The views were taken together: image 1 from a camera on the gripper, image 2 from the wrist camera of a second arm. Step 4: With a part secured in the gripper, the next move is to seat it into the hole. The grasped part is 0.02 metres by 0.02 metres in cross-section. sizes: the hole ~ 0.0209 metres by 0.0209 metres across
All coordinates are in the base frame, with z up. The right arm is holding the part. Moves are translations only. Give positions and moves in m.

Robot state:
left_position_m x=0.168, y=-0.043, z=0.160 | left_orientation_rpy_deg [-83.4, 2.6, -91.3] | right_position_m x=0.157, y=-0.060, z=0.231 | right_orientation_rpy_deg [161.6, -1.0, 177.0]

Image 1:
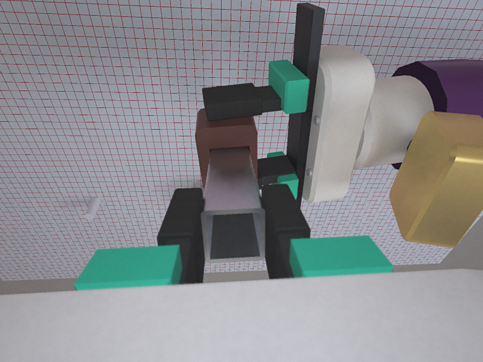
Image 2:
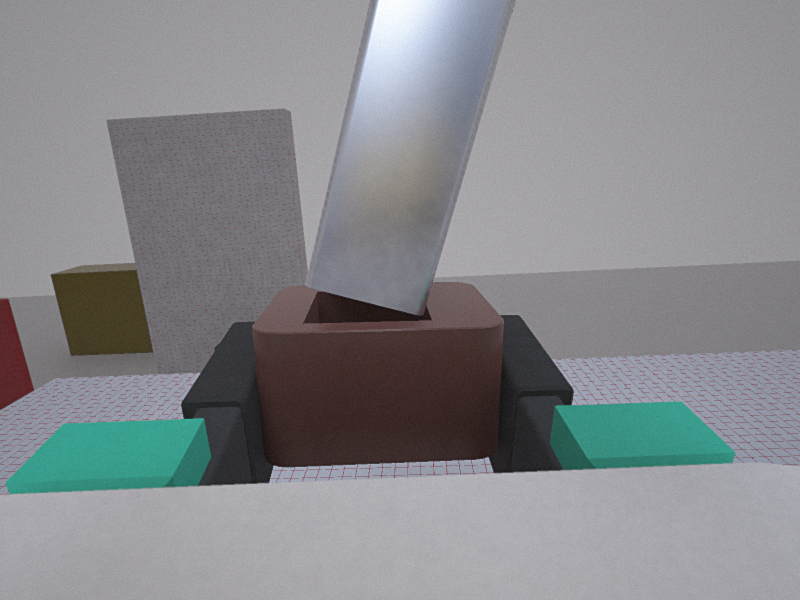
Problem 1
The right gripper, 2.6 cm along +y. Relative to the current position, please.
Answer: x=0.000, y=0.026, z=0.000
